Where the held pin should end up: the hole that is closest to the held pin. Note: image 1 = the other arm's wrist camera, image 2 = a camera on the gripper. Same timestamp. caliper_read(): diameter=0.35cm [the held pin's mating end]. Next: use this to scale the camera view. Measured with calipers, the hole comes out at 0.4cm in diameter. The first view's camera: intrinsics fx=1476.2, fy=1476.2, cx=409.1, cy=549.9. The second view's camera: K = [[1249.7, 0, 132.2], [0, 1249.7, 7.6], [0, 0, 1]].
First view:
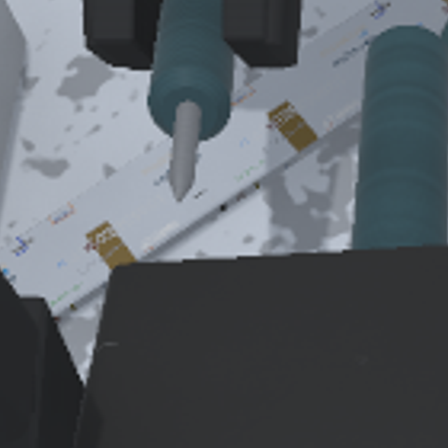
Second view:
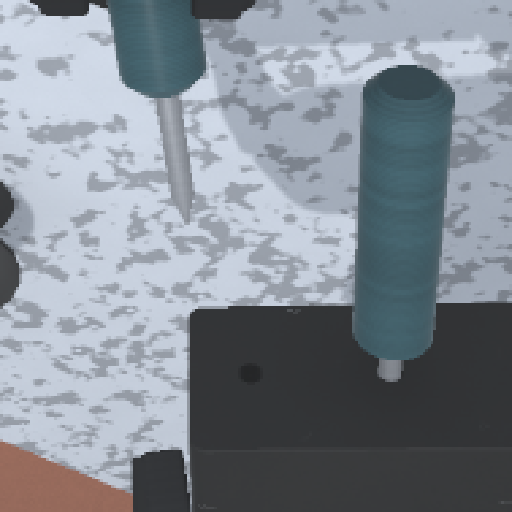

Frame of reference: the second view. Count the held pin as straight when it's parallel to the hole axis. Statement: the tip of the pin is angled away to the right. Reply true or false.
true
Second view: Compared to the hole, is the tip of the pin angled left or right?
Right.
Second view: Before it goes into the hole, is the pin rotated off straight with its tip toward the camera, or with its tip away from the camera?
It's rotated with its tip toward the camera.
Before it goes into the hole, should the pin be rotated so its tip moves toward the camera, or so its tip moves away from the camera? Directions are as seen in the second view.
It should be rotated so its tip moves away from the camera.
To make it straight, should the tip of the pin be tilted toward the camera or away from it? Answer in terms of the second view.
The tip should be tilted 8° away from the camera.
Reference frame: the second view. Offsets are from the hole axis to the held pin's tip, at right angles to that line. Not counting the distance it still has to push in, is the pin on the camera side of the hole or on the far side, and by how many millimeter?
On the far side, 2.1 mm.
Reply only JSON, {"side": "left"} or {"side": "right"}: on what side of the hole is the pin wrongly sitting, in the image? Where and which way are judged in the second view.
{"side": "left"}
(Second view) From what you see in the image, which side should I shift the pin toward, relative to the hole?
The right
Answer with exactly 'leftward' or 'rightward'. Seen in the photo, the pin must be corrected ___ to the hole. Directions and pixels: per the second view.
rightward
